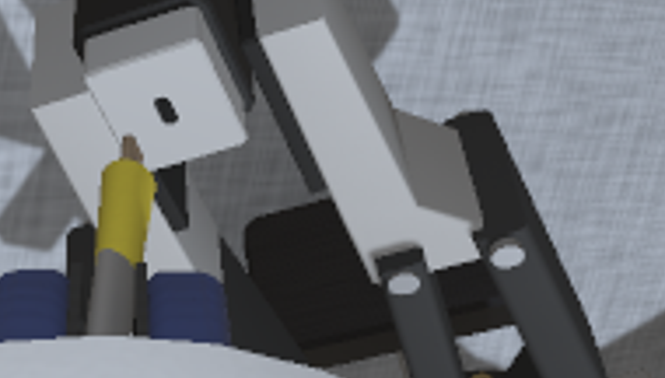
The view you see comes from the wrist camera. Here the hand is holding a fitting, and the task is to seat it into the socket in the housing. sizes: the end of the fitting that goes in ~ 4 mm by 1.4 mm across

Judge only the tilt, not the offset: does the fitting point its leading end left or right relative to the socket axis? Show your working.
Leading end at (133, 146)
20 mm back along its center line: (115, 281)
If it were straight, that would be at (132, 282)
The difference has a component of 16.7 px left
At about 9.97 px/mm, that's 16.7 / 9.97 = 1.7 mm
Its tail end leans asin(1.7 / 20) = 5° that way, so its leading end points right
So: Right
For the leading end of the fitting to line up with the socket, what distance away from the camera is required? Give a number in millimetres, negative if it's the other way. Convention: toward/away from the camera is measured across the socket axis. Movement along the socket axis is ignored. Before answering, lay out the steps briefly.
Leading end at (133, 146), socket at (166, 111)
Gap along the axis ≈ 8.8 mm
Pushed straight in, it lands at (133, 96)
Its miss has a component of 15.3 px toward the camera
Scale that way ≈ 6.47 px/mm
Offset = 15.3 / 6.47 = 2.4 mm
So: +2.4
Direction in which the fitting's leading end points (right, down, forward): [0.09, -0.57, 0.82]
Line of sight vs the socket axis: 41°
